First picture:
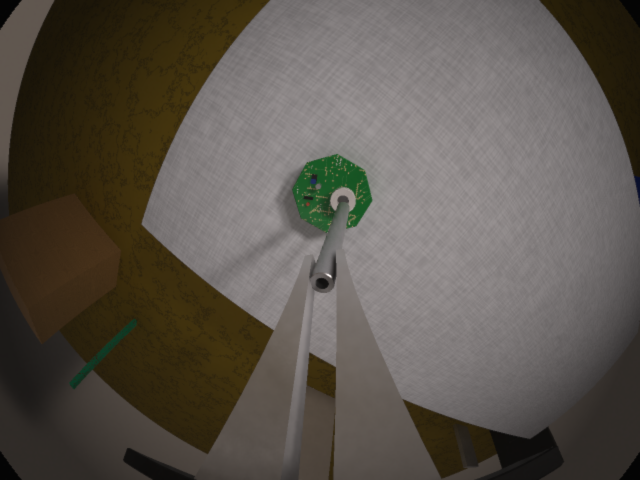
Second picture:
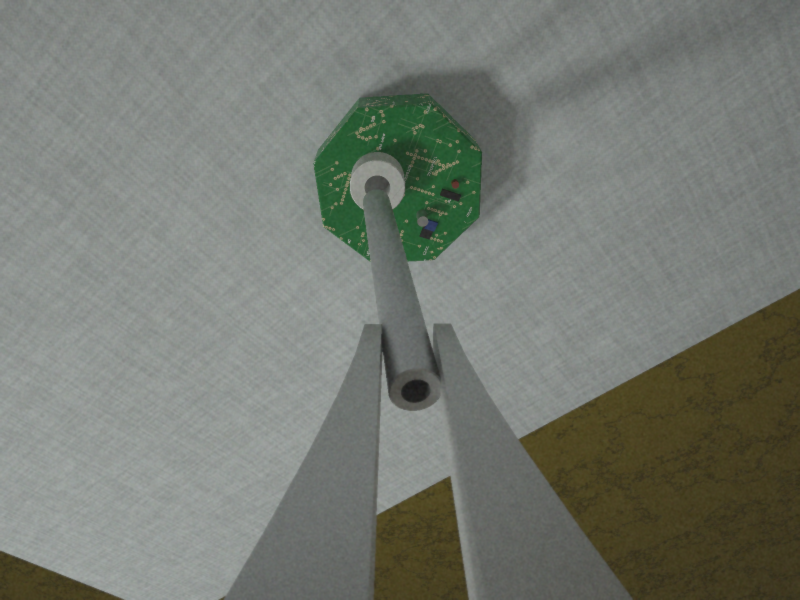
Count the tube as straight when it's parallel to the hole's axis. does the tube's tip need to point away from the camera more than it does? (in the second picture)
no
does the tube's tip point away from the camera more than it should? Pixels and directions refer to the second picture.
yes
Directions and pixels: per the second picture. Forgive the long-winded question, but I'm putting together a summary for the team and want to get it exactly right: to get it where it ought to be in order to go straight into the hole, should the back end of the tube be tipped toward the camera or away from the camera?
Away
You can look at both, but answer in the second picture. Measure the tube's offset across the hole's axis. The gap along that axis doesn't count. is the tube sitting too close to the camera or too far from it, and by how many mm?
too close to the camera, 2 mm
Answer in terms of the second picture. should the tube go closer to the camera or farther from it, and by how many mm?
farther from the camera, 2 mm
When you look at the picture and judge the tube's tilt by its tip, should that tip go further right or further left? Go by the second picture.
The tip should go further right.
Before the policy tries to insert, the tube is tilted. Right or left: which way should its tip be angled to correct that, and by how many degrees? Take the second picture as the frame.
Right, 4.3 degrees
